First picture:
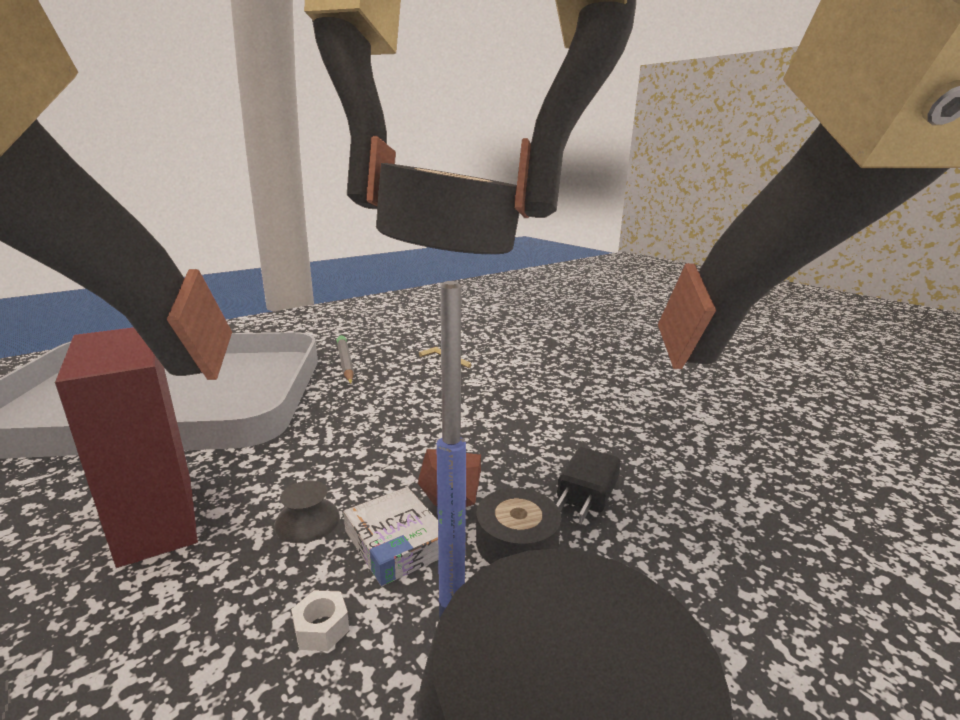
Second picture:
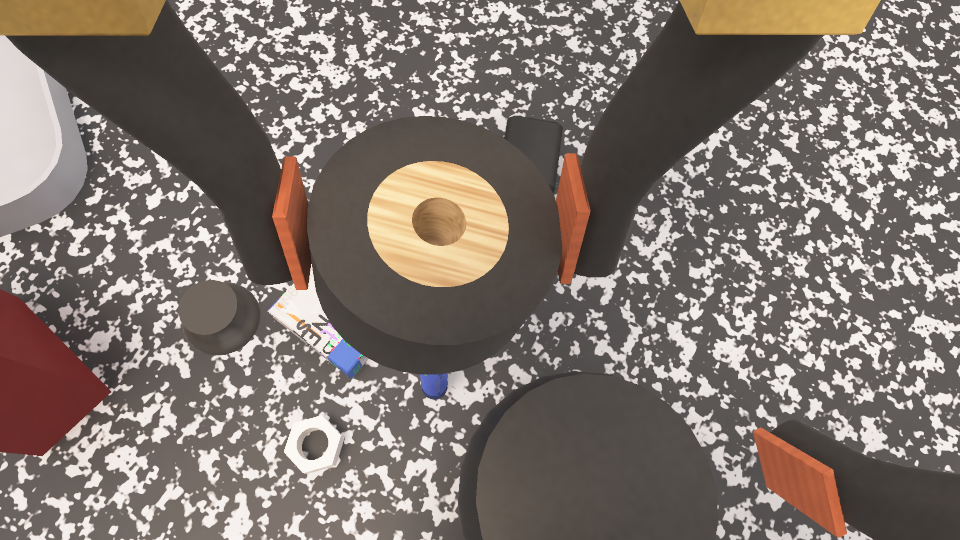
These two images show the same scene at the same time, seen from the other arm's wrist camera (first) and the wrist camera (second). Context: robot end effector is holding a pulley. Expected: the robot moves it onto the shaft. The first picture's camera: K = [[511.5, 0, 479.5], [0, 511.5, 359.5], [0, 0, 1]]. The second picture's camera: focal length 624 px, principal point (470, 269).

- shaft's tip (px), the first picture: (450, 282)
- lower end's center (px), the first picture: (445, 239)
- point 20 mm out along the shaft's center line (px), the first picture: (450, 216)
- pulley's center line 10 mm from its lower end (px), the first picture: (449, 204)
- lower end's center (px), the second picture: (426, 267)
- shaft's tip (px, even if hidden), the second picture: (429, 274)
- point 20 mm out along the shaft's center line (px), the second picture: (427, 236)
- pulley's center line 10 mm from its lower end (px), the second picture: (433, 243)
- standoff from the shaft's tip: 13.8 mm
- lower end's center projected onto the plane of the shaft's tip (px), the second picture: (428, 290)
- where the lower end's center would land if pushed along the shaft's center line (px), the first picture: (445, 285)
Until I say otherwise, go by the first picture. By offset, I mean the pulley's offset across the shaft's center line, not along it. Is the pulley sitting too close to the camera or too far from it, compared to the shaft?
Too close
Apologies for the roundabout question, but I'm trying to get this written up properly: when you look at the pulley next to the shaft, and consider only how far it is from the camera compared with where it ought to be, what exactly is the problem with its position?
It's too close to the camera
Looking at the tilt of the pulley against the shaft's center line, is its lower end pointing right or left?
left
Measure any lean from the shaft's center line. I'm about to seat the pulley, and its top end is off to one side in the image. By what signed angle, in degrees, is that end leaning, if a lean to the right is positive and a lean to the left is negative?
8°
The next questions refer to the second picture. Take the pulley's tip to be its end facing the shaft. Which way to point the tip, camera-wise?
Away from the camera.
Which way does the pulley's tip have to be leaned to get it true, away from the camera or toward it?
Away
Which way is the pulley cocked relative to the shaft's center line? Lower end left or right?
left
